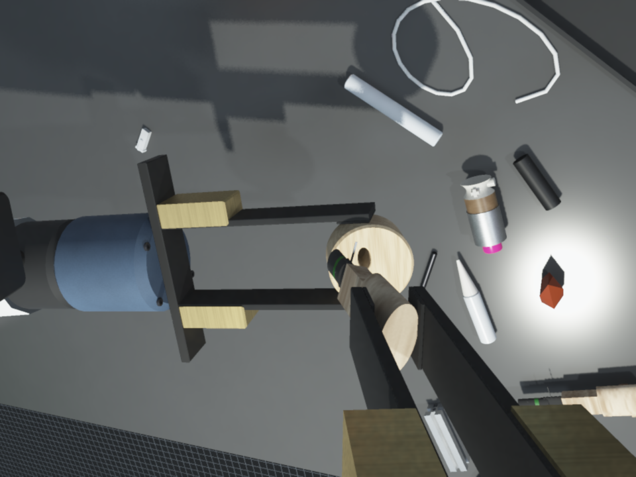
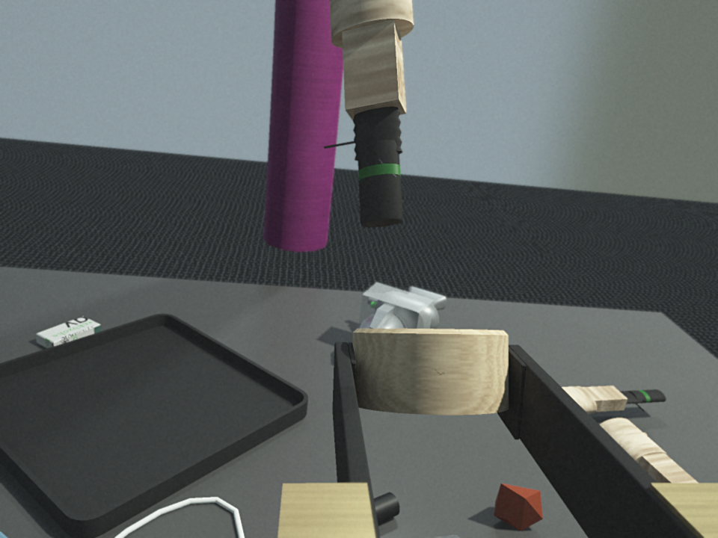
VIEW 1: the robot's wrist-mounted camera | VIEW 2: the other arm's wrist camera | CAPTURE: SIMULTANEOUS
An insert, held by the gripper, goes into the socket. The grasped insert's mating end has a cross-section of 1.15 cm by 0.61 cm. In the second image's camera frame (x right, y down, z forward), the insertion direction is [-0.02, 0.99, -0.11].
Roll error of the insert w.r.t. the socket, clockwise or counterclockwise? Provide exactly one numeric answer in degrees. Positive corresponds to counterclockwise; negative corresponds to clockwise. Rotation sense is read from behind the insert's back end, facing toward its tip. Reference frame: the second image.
-22
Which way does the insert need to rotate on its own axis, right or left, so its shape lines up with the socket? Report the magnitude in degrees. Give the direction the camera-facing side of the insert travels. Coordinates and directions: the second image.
right, 22°
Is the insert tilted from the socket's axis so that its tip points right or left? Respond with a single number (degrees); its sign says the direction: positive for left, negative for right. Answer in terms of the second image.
-4
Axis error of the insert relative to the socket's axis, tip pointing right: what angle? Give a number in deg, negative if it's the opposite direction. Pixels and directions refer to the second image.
+4
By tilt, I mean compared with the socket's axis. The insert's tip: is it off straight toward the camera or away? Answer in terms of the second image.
Toward, by 8°.
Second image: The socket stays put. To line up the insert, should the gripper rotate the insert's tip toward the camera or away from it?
Rotate the tip 8° away from the camera.
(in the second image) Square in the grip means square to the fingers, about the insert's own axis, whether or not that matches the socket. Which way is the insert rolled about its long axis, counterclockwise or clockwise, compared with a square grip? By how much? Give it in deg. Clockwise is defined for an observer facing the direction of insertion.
clockwise, 14°
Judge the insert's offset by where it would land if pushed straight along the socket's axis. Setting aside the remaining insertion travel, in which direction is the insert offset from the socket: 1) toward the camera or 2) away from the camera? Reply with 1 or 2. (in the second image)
1
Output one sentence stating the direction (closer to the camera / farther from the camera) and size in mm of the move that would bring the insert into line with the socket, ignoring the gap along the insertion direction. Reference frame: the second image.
Move it 18.1 mm farther from the camera.
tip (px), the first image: (333, 260)
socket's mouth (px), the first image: (364, 258)
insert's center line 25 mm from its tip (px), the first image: (347, 277)
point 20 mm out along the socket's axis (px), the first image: (369, 273)
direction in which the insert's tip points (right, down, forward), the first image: [-0.19, -0.23, 0.95]
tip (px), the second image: (381, 223)
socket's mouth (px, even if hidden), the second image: (414, 329)
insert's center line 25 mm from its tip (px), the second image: (377, 135)
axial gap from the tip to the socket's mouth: 27.2 mm
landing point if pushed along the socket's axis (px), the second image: (380, 328)
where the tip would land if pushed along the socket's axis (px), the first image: (329, 241)
